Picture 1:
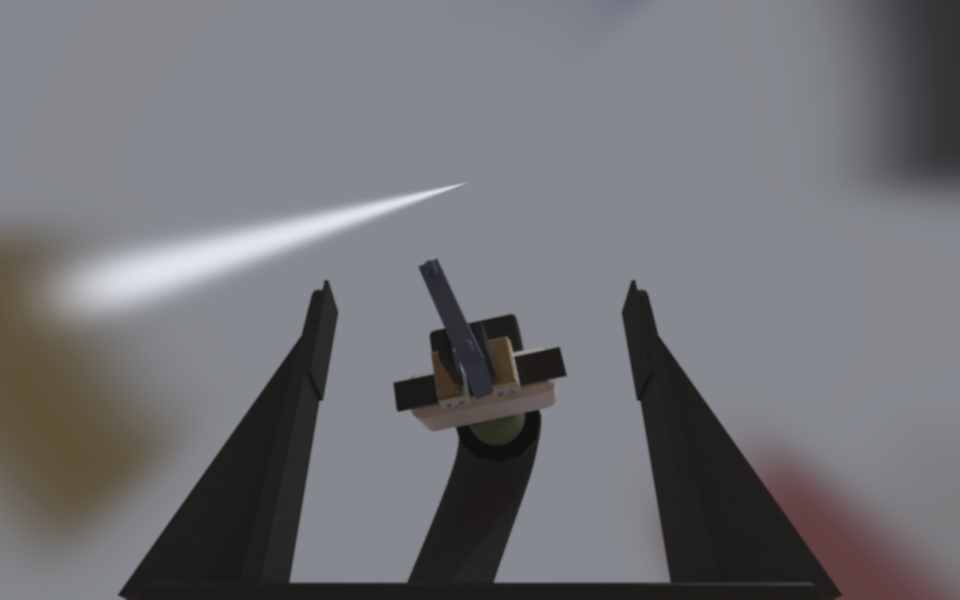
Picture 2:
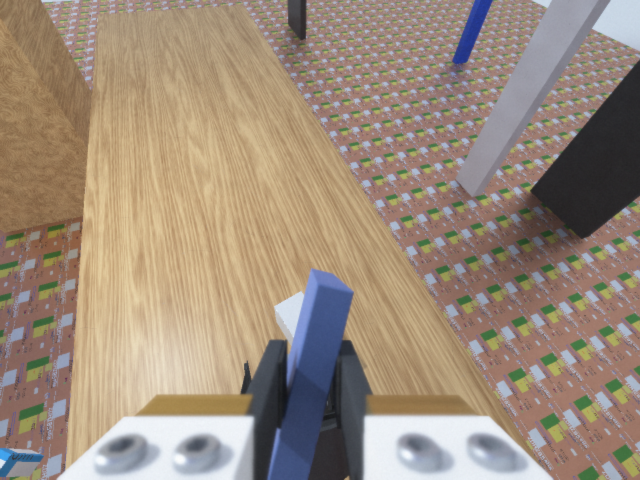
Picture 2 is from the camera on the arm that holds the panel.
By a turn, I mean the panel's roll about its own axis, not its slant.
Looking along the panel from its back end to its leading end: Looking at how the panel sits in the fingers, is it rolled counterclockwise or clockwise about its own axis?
Clockwise

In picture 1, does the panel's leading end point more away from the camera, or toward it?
Toward
